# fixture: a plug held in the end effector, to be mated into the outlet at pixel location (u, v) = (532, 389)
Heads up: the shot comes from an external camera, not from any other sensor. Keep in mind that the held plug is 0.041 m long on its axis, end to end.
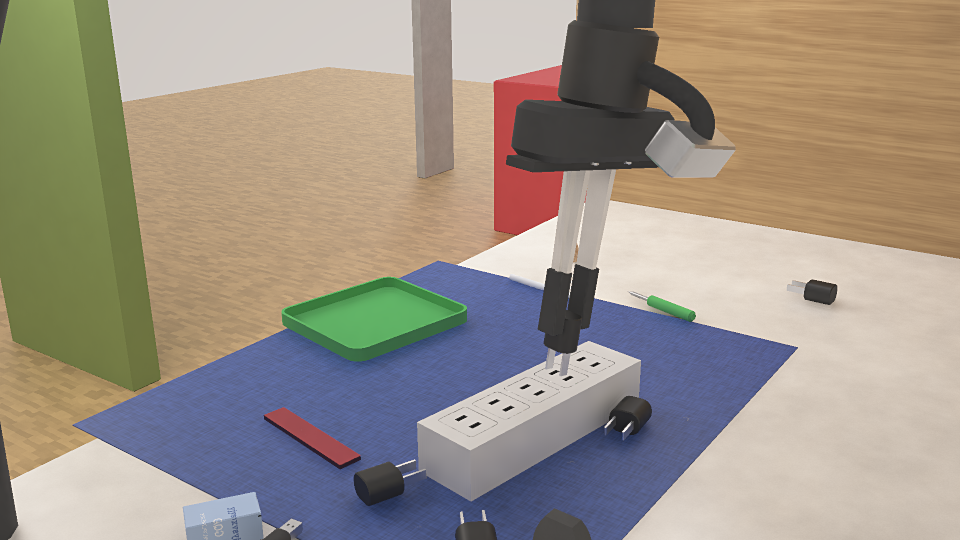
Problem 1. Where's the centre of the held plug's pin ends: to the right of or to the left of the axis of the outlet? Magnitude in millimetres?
Right, 15.6 mm
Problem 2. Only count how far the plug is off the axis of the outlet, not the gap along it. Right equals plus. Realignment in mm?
-15.6 mm
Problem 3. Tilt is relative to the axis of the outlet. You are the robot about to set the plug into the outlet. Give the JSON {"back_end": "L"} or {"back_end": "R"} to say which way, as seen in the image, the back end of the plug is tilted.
{"back_end": "R"}
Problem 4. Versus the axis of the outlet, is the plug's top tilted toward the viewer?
No
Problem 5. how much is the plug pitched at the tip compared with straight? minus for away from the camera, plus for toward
+5.2°
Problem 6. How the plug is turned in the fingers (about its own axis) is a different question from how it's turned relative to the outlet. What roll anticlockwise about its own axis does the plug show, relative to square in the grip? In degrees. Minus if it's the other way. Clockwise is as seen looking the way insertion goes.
-2.1
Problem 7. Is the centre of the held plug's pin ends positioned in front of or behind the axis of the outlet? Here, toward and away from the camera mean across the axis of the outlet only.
Behind
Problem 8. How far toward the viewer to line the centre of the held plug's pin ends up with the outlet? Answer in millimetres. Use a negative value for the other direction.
2.6
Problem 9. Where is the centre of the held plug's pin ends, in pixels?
x=555, y=372
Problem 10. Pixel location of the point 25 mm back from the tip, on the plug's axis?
x=561, y=337
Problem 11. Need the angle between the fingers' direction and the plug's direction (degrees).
0.0°
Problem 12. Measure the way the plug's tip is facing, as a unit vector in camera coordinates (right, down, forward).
[-0.13, 0.95, 0.27]
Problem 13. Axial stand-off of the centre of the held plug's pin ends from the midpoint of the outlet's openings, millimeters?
12.2 mm
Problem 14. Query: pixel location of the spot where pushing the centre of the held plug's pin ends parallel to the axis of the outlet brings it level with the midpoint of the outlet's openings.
x=555, y=388
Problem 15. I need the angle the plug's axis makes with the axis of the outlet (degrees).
9.3°
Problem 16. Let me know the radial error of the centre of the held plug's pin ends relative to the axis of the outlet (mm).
15.8 mm
